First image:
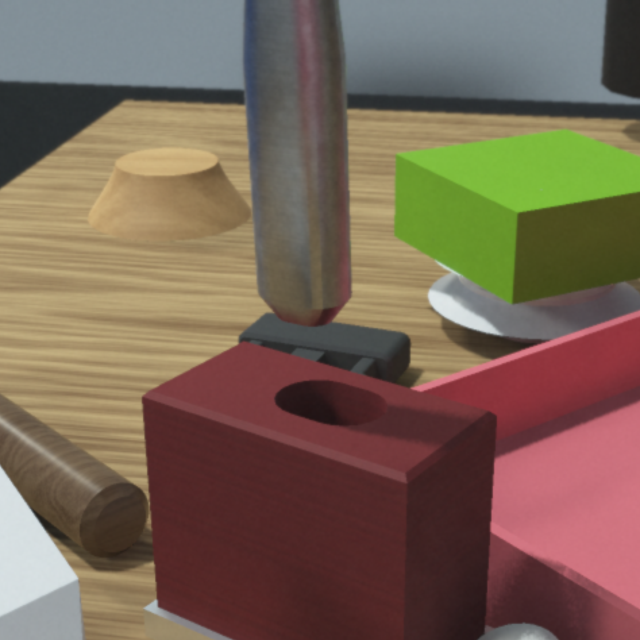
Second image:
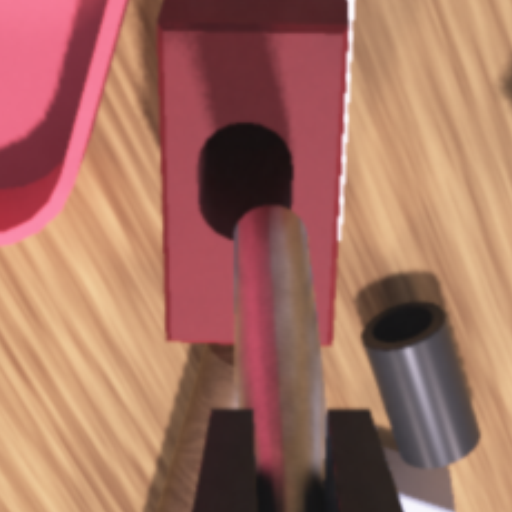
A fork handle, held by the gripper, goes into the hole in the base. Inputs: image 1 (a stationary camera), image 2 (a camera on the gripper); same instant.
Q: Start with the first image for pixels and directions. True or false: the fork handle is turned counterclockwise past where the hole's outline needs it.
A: True
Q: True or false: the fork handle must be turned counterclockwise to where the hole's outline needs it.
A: False
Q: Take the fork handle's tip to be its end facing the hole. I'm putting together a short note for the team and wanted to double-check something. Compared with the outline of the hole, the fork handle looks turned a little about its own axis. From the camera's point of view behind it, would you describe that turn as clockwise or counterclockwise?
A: Counterclockwise
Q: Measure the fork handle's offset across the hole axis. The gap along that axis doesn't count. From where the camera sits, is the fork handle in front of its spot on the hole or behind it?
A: in front
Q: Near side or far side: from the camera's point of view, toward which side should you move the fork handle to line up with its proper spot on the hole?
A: Far side
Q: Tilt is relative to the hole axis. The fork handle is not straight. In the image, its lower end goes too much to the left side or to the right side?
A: right
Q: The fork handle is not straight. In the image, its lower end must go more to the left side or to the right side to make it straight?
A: left
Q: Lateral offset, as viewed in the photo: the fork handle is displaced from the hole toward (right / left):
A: Left
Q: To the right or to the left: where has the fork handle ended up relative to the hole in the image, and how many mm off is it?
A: To the left, 3.8 mm
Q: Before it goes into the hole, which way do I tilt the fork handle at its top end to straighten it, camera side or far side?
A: Far side
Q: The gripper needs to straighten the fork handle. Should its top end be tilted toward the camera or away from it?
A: away
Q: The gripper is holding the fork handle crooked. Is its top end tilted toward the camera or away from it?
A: toward
